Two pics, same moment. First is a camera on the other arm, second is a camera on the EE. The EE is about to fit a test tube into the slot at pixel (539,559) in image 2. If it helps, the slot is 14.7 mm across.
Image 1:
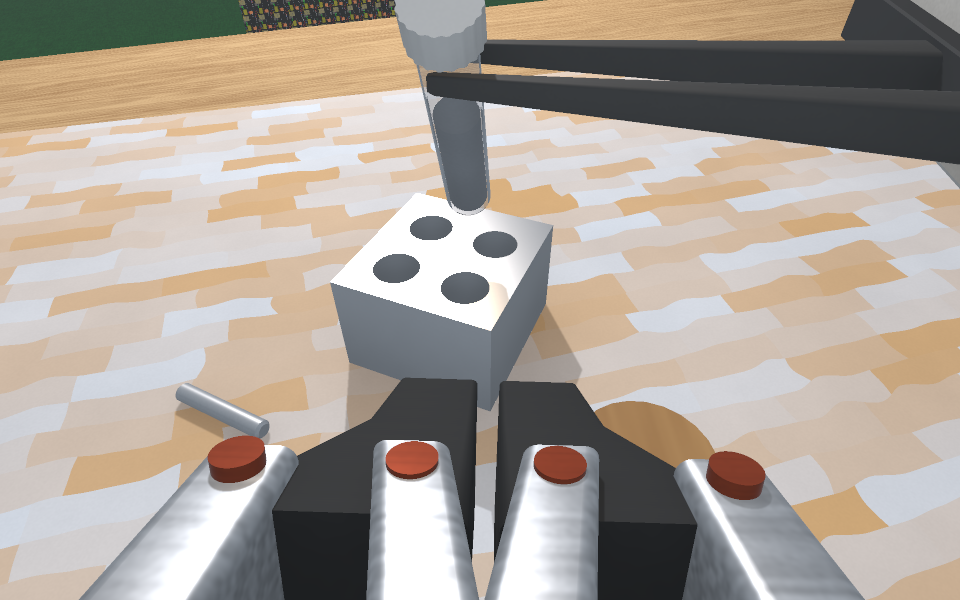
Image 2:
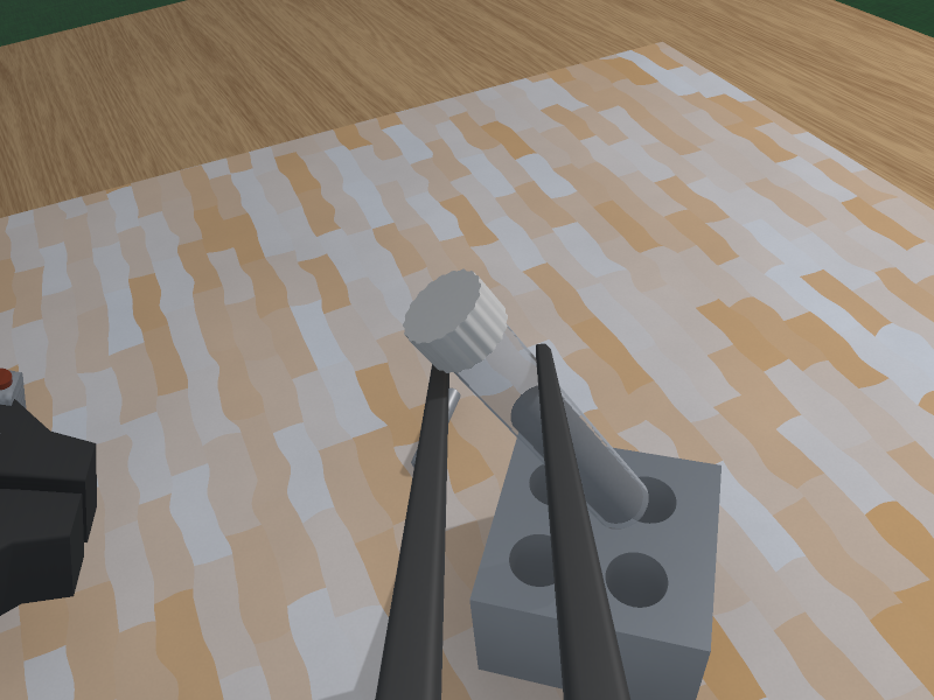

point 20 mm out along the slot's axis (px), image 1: (463, 233)
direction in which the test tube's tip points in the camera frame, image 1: [0.04, 0.32, 0.95]
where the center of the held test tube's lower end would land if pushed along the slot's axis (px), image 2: (618, 551)
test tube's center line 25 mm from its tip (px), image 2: (572, 448)
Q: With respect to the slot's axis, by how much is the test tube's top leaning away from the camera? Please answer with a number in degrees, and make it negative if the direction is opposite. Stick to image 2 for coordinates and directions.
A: -6
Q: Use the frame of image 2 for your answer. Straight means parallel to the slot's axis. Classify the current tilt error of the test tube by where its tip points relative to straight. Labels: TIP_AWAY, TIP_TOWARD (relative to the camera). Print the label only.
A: TIP_AWAY
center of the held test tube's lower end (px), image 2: (623, 504)
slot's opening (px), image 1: (465, 287)
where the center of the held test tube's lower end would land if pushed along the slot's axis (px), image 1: (470, 248)
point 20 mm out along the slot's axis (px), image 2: (538, 512)
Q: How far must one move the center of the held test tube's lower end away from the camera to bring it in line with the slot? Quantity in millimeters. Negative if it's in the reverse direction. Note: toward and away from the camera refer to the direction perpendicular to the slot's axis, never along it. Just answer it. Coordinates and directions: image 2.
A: -4
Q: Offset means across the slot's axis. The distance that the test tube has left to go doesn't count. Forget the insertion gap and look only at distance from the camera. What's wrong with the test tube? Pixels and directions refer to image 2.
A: Too far from the camera.
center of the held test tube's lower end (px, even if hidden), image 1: (468, 197)
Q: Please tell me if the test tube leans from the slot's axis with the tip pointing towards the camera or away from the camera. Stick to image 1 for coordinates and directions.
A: away
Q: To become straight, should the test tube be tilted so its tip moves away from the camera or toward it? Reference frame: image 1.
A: It should be tilted so its tip moves toward the camera.
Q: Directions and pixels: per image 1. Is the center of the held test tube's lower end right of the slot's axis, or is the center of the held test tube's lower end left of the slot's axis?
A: right
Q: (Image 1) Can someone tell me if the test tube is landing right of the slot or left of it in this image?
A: It's landing right of it.
